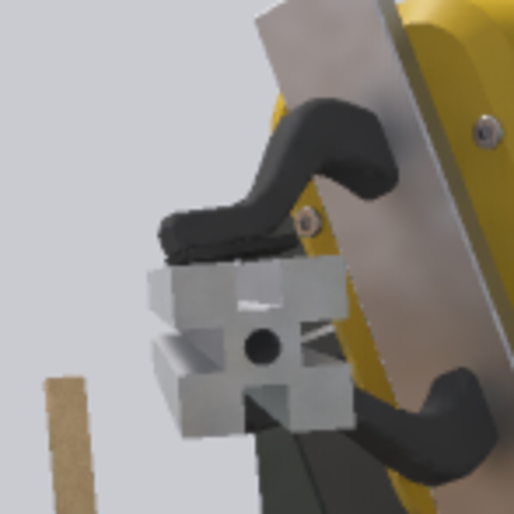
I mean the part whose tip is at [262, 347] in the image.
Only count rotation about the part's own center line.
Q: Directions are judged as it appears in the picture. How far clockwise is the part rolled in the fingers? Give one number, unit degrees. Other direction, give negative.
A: 16
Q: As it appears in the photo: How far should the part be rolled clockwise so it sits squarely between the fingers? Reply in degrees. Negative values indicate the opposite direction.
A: -16
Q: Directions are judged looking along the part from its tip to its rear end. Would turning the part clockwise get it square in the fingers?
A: no
